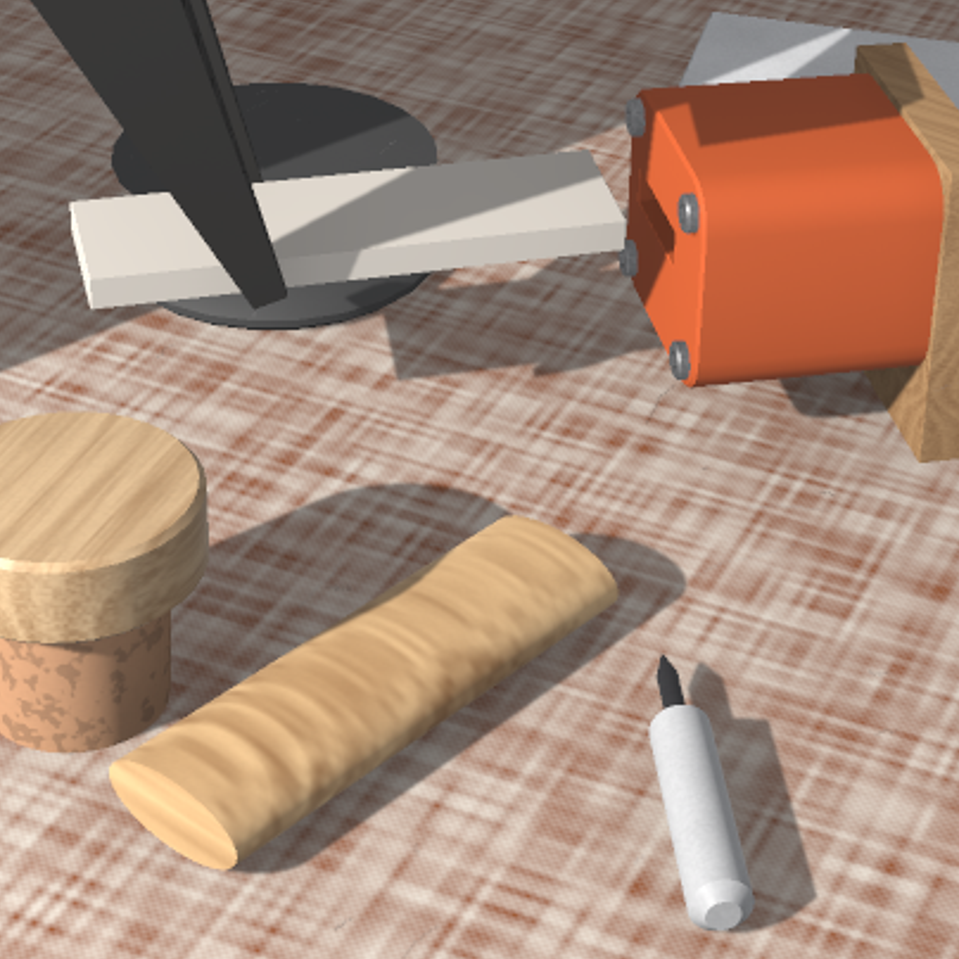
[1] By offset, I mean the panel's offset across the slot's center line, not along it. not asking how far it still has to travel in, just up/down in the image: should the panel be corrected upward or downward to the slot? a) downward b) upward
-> a
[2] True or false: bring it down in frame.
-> True
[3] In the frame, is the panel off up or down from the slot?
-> up
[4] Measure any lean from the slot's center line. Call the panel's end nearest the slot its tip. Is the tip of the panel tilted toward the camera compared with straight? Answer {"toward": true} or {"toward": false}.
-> {"toward": false}
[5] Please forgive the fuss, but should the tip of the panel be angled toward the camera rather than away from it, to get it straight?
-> Yes
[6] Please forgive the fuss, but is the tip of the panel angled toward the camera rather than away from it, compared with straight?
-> No
